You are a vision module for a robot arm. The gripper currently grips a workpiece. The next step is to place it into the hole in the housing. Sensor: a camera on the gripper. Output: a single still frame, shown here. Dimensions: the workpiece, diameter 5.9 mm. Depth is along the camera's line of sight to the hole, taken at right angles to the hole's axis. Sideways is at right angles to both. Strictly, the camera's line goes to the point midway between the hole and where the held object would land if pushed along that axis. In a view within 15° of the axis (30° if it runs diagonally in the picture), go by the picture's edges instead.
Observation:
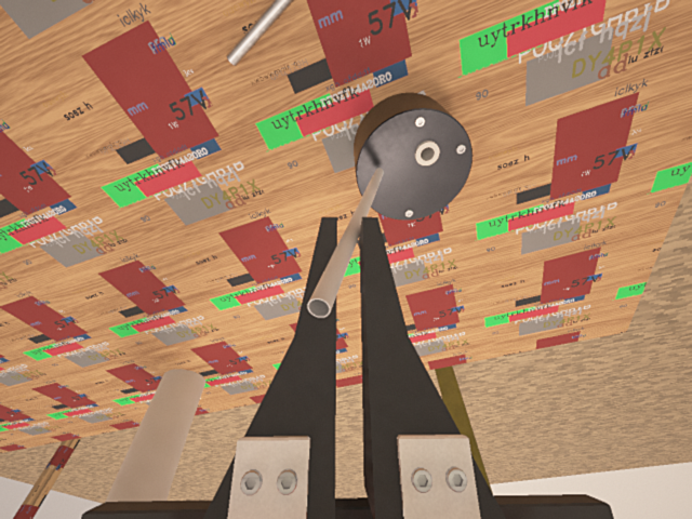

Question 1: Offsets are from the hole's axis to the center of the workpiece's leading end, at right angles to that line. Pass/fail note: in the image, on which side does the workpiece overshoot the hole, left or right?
Left
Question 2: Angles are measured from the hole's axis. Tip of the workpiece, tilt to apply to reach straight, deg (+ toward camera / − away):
16°
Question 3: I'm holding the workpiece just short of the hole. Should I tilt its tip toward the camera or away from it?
Toward the camera.
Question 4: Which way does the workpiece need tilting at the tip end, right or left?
Left
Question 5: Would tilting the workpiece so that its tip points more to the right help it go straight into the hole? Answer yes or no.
no
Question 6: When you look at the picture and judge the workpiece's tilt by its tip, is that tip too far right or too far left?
The tip is too far right.
